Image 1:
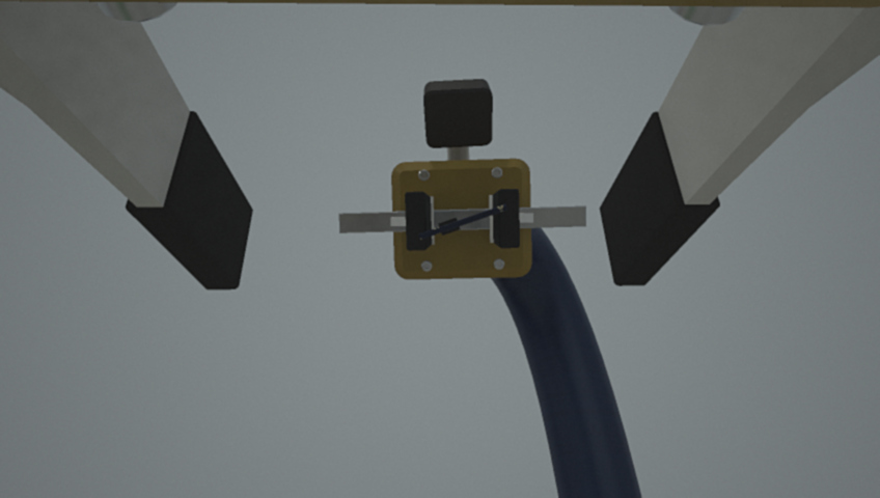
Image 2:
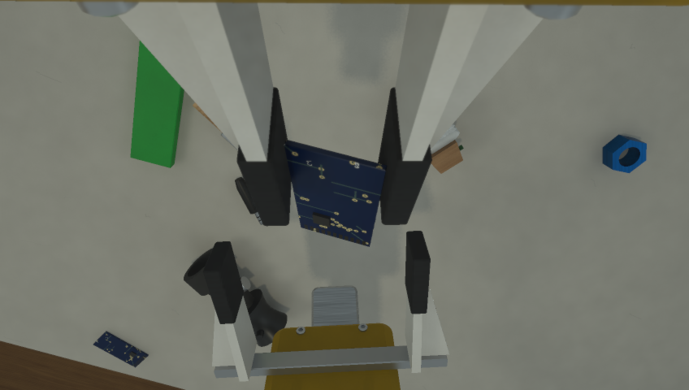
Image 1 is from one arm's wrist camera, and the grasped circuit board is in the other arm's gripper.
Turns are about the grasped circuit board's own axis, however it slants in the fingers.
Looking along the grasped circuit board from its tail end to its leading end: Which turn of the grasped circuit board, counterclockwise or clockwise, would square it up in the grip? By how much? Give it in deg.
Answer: 17.4 degrees counterclockwise
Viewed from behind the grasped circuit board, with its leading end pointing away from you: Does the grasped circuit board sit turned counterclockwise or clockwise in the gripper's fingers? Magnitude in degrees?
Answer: 17.4 degrees clockwise
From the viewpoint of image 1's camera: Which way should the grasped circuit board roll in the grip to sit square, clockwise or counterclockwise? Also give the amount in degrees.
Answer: 17.4 degrees clockwise
